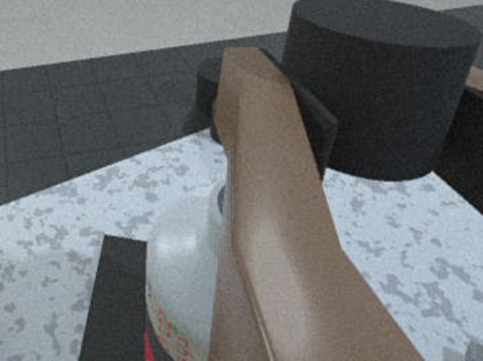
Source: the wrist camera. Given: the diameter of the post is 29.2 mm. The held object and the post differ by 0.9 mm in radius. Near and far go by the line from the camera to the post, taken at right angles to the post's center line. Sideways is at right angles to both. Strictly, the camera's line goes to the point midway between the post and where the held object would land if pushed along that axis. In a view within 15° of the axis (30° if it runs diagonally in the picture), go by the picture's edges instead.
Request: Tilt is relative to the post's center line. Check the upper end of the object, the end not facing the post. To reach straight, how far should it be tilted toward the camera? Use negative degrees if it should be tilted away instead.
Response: 9.3°

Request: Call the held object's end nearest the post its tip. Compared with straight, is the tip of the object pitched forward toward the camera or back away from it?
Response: The tip is pitched forward toward the camera.

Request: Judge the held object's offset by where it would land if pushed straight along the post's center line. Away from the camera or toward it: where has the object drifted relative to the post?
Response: Toward it

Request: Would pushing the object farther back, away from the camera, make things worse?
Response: No

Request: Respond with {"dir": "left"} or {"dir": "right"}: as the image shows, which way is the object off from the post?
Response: {"dir": "right"}
